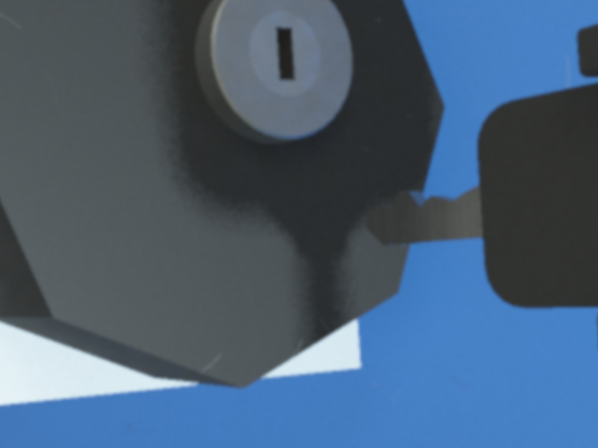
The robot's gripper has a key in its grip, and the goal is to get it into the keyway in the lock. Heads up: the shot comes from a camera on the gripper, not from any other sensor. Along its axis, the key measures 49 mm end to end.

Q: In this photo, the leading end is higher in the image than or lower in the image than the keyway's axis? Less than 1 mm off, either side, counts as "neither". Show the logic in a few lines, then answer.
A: Leading end at (371, 220), keyway at (285, 53)
Gap along the axis ≈ 10.5 mm
Pushed straight in, it lands at (328, 226)
Its miss has a component of 177.7 px down in the image
Scale that way ≈ 6.04 px/mm
Offset = 177.7 / 6.04 = 29.4 mm
Answer: Lower

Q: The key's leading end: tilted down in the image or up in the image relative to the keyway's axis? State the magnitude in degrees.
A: 2° up

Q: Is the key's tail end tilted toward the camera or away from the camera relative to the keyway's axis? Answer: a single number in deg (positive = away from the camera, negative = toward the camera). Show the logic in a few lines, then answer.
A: If it were straight, the key would be seen about 41° from end-on
It's seen about 48° from end-on
Its tail end leans 48 - 41 = 7° away from the camera, so its leading end points toward the camera
Answer: 7
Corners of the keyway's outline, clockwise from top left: (275, 27), (291, 27), (295, 80), (279, 80)
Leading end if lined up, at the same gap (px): (327, 37)
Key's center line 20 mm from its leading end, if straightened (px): (472, 208)
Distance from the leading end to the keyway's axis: 29.4 mm
